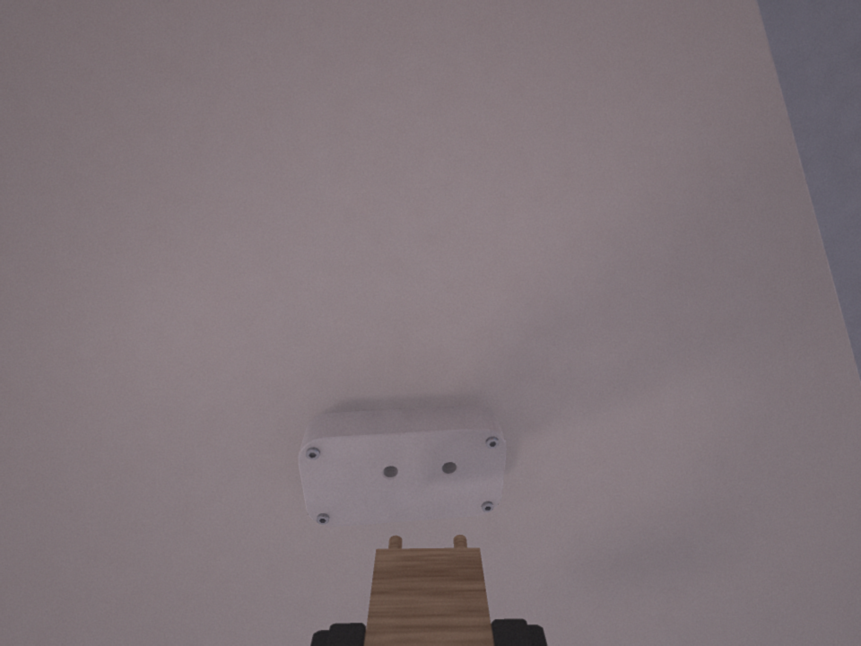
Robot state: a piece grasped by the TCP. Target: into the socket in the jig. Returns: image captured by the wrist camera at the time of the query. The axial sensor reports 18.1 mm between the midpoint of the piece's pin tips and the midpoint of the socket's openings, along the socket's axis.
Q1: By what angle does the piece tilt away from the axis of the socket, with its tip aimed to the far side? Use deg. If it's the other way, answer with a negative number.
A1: 4

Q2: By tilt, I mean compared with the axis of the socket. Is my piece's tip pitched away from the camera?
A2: Yes.

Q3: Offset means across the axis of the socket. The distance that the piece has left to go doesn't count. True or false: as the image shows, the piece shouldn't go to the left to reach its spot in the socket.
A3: False

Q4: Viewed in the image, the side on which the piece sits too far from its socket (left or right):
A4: Right

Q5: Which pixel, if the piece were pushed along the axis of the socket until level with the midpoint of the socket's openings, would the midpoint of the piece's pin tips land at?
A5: [424, 493]

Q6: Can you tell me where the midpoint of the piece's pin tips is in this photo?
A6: [427, 538]

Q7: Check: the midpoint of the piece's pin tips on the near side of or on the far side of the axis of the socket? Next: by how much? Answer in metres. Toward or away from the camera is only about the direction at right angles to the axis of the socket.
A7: 0.0110 m to the far side

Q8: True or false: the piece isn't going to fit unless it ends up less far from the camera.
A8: True

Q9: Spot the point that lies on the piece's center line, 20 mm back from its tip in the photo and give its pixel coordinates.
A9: [428, 599]

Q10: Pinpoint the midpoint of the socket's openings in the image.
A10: [420, 470]

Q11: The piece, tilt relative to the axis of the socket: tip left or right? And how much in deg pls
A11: 4 deg right
